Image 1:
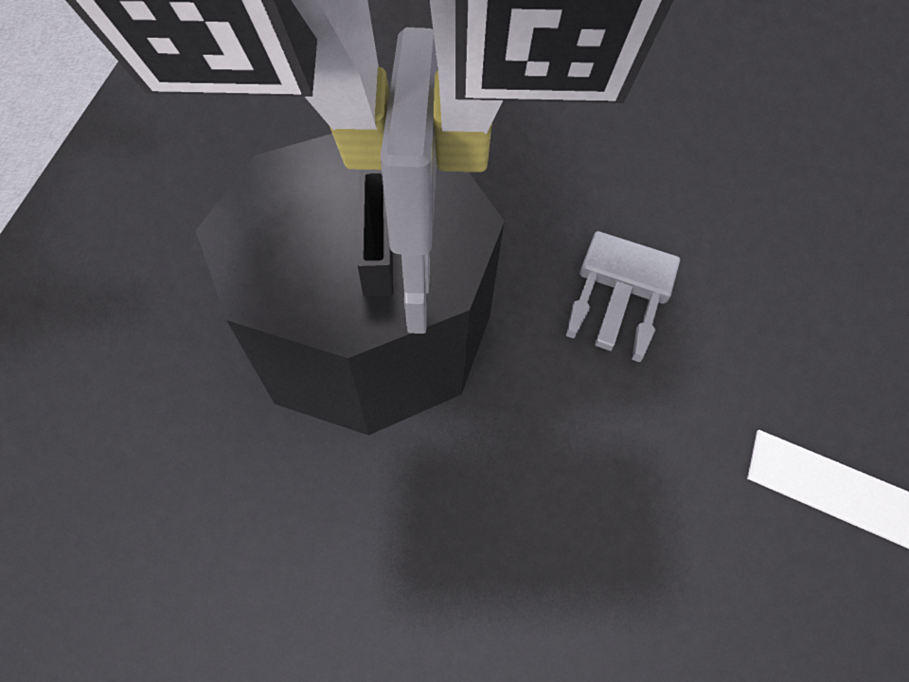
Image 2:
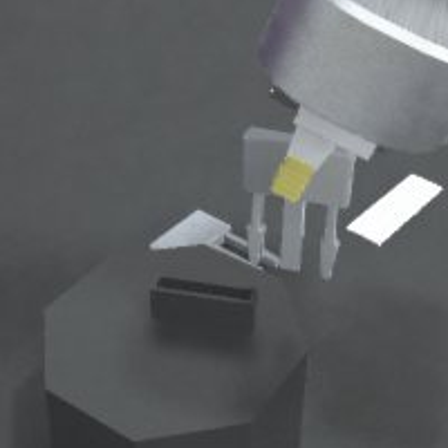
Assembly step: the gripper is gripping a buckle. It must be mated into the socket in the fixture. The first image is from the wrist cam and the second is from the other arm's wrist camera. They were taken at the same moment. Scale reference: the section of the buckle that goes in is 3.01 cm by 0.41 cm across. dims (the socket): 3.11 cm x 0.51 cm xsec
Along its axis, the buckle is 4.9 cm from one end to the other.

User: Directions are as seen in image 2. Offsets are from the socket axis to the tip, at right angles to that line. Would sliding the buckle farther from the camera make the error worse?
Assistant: Yes

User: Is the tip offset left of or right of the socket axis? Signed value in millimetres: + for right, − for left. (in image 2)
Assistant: 27.8

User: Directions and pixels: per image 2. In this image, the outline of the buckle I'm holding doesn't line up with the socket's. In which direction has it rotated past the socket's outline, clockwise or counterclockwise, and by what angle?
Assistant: Clockwise, 5.6°.
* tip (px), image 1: (420, 283)
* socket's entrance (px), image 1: (373, 214)
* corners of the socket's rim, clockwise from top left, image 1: (364, 173), (383, 173), (383, 260), (363, 261)
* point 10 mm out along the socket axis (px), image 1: (370, 185)
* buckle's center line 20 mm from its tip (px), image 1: (417, 221)
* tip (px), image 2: (290, 266)
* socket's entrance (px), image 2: (204, 288)
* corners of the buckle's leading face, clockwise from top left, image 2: (252, 254), (332, 271), (329, 279), (249, 262)
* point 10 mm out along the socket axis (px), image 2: (204, 264)
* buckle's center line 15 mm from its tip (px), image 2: (293, 230)
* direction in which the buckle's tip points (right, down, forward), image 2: [-0.04, 0.88, 0.47]
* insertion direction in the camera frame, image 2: [-0.04, 0.88, 0.47]
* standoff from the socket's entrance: 4.3 mm
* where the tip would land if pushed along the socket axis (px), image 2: (289, 276)
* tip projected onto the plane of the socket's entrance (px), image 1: (420, 294)
